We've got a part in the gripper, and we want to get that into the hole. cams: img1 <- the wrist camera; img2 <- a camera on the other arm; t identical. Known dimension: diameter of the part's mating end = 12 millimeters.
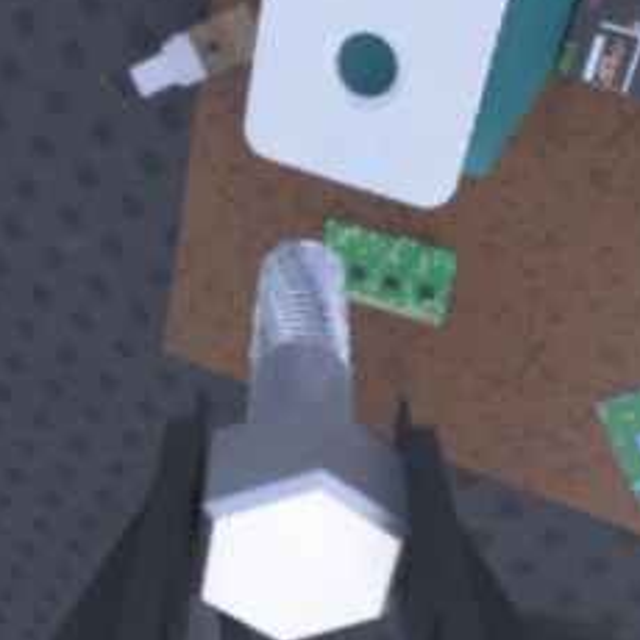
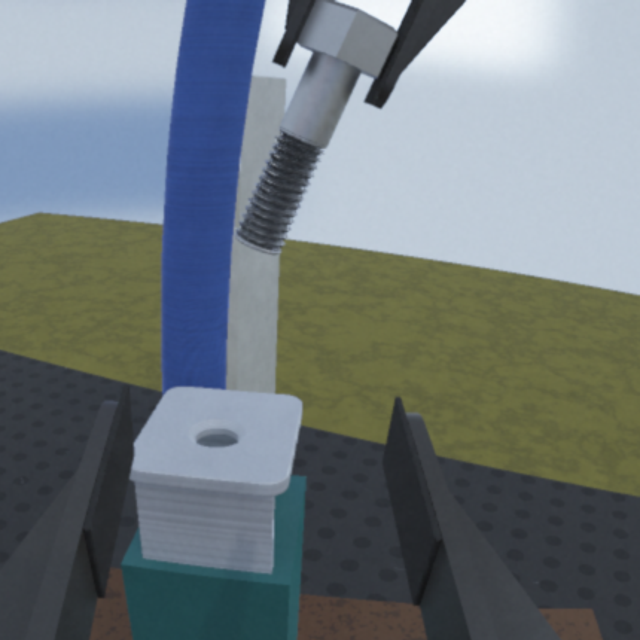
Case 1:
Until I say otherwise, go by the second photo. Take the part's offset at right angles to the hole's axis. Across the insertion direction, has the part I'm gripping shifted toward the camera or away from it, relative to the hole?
It has shifted toward the camera.

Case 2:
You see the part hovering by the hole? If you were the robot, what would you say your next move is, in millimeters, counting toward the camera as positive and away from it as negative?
-16 mm

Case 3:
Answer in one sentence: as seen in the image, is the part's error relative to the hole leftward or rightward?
Its error is rightward.

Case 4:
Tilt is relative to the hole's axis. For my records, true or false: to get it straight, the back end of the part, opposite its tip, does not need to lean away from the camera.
False

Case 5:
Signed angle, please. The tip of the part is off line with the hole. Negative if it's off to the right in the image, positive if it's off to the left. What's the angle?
21°

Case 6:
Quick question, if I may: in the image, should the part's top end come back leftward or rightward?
It should come back 21° leftward.
